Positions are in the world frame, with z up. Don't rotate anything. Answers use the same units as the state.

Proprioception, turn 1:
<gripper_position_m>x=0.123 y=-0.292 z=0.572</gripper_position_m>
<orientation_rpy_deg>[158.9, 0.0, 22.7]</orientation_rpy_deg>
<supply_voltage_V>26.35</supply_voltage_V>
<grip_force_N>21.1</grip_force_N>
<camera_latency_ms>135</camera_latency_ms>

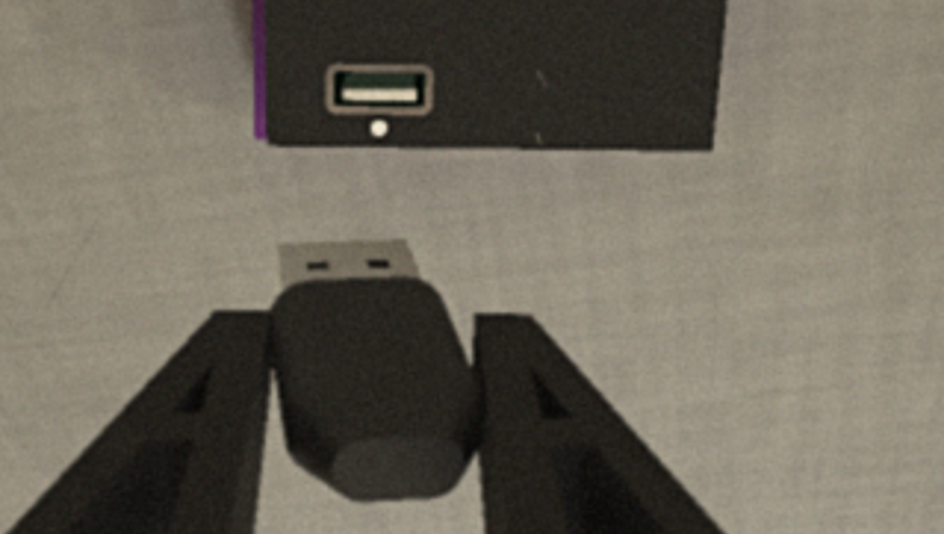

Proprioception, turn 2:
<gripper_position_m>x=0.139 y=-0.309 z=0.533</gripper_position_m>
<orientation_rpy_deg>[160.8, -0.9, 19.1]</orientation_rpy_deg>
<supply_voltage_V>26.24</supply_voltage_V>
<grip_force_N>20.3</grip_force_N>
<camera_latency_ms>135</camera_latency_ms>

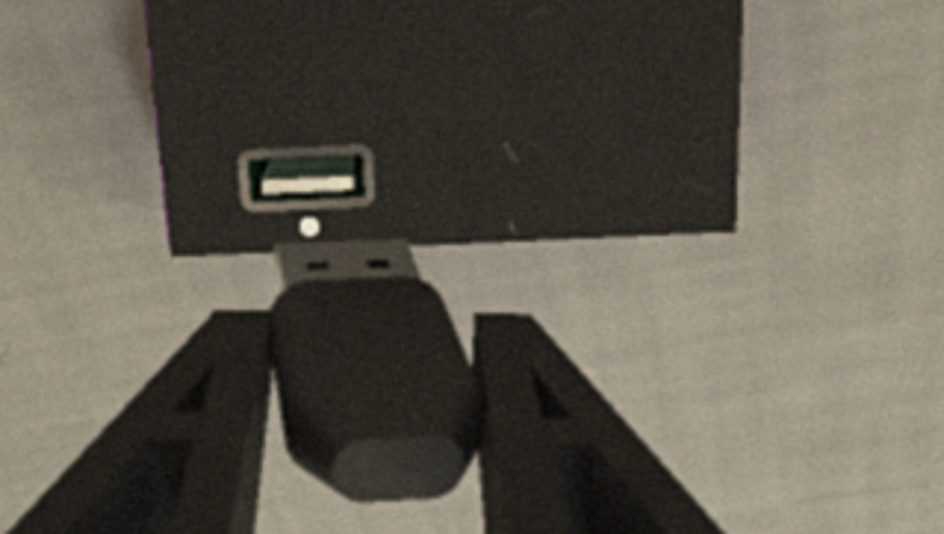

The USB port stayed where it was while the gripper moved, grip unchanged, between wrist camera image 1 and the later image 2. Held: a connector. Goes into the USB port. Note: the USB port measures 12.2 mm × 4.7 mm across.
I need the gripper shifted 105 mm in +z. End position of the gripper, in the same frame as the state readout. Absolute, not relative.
x=0.139 y=-0.309 z=0.638
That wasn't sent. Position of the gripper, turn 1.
x=0.123 y=-0.292 z=0.572
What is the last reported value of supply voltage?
26.24 V
